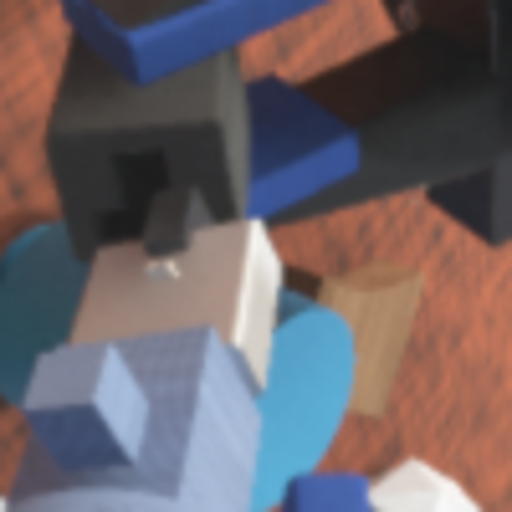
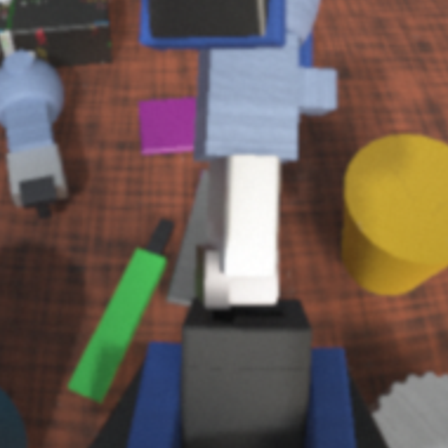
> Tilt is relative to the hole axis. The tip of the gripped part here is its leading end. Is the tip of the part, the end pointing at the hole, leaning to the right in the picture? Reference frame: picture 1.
Yes
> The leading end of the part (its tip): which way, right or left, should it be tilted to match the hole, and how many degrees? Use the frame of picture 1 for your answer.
Left, 5°
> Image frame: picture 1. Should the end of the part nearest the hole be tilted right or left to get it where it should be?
left
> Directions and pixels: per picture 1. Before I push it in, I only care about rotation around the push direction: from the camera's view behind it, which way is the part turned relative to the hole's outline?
Counterclockwise
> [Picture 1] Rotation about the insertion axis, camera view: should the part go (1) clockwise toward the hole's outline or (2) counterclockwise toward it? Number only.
1
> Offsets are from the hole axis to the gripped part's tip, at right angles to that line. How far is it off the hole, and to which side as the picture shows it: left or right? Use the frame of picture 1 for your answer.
5.4 mm to the right
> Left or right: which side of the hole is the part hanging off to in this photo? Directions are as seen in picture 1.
right
